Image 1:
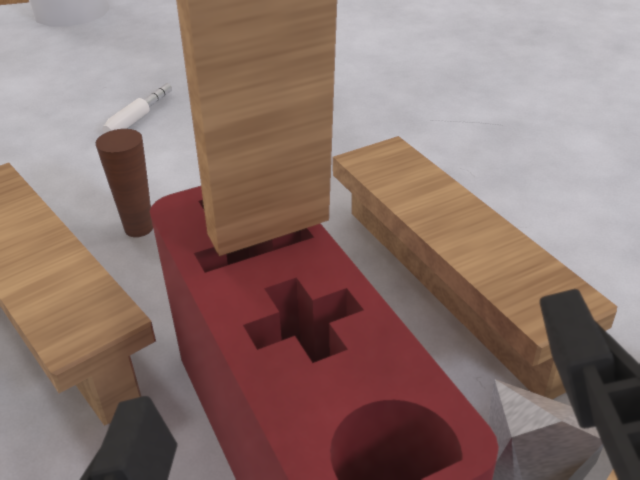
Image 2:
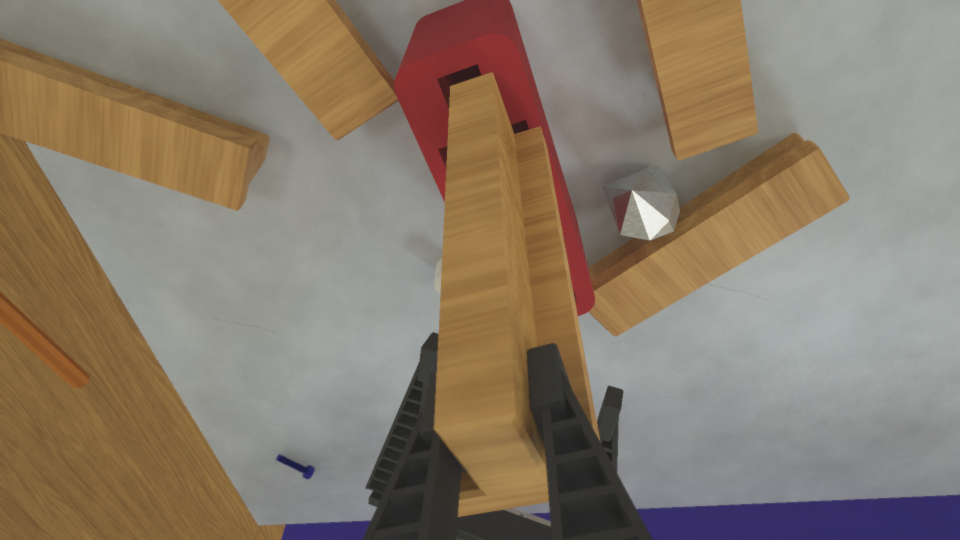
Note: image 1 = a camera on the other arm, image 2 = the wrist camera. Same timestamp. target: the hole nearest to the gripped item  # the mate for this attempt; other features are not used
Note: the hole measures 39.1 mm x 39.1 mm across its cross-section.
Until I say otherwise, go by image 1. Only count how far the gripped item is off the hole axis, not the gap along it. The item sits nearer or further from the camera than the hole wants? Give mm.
Further, 0.8 mm.
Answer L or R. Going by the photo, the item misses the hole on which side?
R
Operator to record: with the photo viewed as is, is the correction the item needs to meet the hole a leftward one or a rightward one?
Leftward
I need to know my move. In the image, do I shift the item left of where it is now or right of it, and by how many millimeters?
Left of it, 5.5 mm
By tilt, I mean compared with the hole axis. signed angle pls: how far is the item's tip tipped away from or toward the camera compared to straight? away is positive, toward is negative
+7°
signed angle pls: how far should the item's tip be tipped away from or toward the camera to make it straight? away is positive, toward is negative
-7°
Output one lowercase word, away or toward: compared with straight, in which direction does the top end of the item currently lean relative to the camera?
toward
